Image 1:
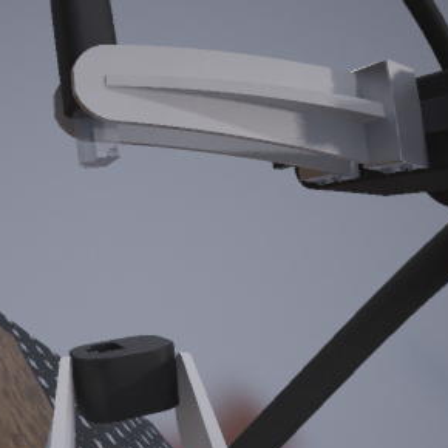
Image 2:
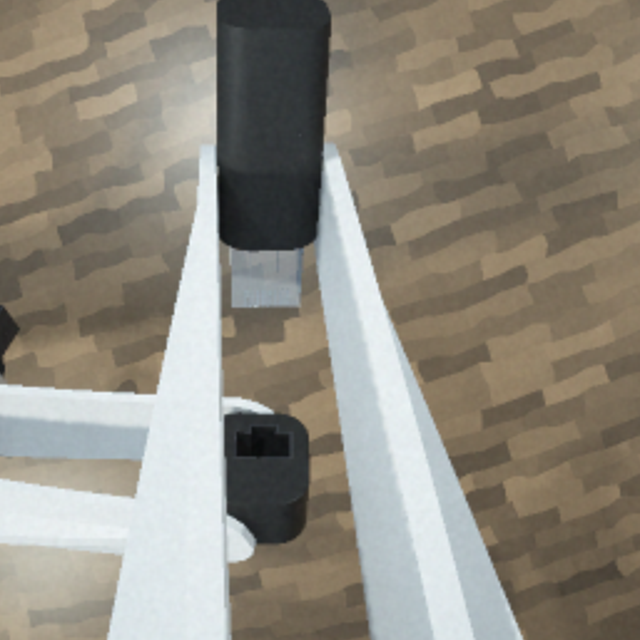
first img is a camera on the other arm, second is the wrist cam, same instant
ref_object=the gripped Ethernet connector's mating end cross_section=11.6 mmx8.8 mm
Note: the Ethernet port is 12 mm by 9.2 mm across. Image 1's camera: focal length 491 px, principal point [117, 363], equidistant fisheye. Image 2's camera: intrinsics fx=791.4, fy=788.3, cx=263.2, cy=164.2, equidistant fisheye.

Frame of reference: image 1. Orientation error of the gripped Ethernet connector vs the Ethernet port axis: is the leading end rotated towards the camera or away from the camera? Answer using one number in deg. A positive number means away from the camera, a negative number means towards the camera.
-1
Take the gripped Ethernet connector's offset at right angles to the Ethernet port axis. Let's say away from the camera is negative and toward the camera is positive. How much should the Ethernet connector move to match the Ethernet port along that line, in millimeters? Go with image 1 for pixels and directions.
+2 mm
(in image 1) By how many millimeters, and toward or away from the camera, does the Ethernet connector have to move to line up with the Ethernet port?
2 mm toward the camera.
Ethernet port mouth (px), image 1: [107, 347]
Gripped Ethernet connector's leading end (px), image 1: [102, 162]
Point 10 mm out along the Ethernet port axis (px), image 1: [102, 309]
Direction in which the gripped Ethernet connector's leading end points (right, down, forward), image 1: [0.13, 0.97, 0.20]
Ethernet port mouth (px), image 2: [263, 444]
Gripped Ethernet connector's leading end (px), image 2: [264, 295]
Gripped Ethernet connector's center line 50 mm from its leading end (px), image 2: [272, 23]
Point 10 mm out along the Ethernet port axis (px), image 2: [263, 415]
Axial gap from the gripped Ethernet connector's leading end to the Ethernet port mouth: 49 mm
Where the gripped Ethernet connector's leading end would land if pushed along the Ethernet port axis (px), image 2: [263, 463]
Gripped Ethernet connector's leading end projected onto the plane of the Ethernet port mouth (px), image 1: [125, 343]
